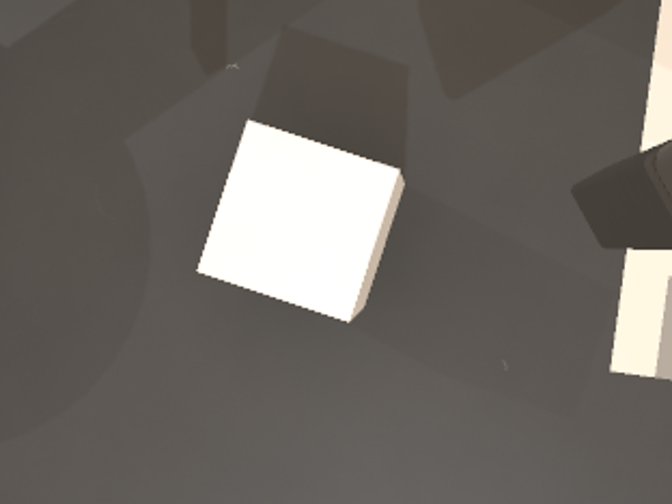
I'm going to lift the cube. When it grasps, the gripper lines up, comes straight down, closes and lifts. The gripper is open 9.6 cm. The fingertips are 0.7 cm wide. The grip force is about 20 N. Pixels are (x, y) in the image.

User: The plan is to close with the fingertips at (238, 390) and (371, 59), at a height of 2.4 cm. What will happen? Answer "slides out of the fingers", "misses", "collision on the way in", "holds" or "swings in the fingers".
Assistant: holds
